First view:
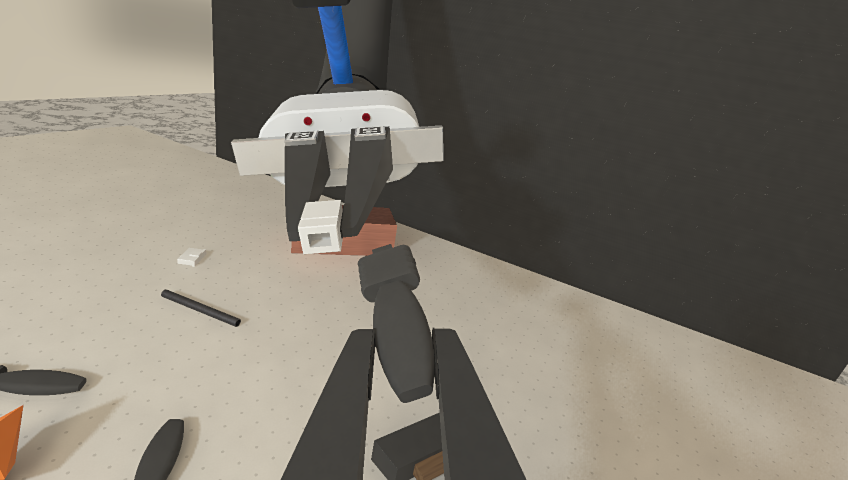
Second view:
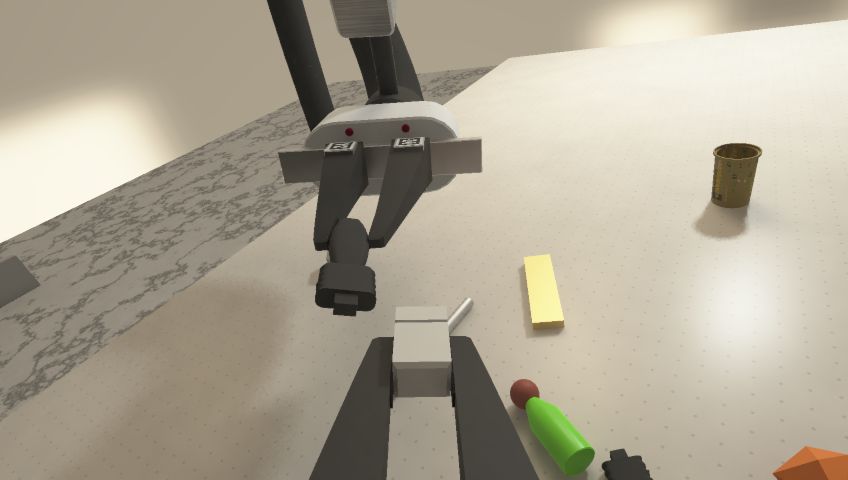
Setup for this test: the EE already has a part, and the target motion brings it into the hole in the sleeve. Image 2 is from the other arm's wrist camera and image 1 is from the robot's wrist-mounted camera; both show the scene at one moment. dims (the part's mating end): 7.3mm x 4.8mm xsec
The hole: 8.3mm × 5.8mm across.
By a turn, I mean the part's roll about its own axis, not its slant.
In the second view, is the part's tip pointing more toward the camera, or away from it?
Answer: Toward
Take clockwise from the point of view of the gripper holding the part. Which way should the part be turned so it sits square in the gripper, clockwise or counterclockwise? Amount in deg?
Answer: 15 degrees clockwise
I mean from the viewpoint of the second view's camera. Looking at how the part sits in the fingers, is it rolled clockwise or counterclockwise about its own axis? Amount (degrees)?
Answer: 15 degrees clockwise
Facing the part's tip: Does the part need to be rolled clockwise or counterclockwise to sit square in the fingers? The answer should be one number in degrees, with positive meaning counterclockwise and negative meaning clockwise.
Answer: 15
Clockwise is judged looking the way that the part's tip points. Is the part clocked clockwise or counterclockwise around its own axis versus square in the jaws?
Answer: Counterclockwise
